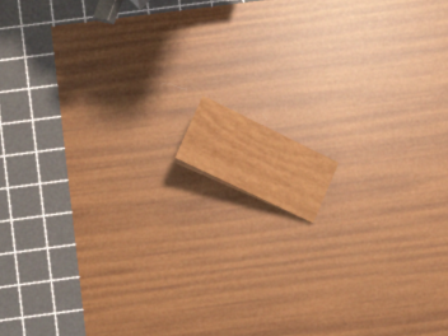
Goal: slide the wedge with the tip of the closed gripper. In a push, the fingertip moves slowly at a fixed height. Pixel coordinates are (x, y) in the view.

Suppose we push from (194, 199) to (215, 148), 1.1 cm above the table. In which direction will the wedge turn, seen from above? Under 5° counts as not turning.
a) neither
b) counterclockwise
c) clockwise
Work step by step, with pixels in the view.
In the view, it goes mostly up.
The center of mass is at (238, 152).
The push's line passes left of the center of mass.
Pushing up, left of the center of mass, turns it clockwise.
Answer: c
